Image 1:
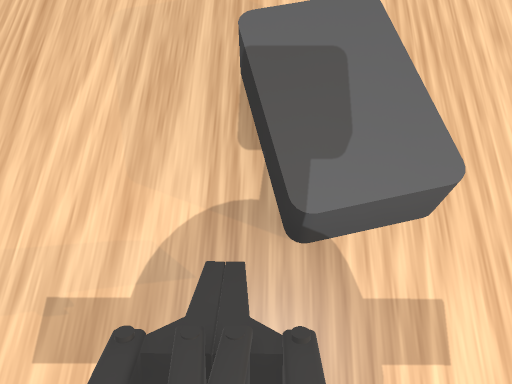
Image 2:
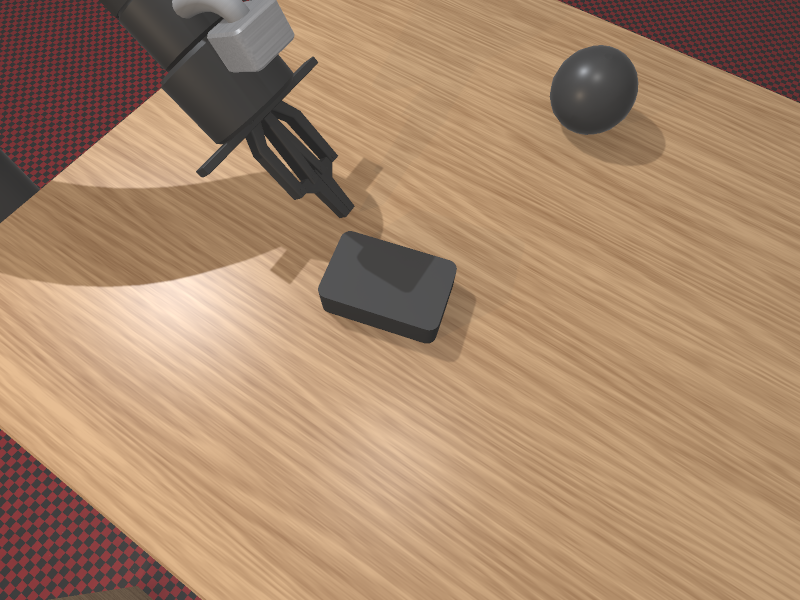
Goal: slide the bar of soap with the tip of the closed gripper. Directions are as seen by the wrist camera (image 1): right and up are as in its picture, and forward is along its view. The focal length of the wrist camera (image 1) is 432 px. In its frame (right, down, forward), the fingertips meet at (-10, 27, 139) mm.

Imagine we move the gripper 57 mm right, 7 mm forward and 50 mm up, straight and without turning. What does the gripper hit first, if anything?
The bar of soap

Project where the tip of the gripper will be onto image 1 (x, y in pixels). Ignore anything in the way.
(396, 123)
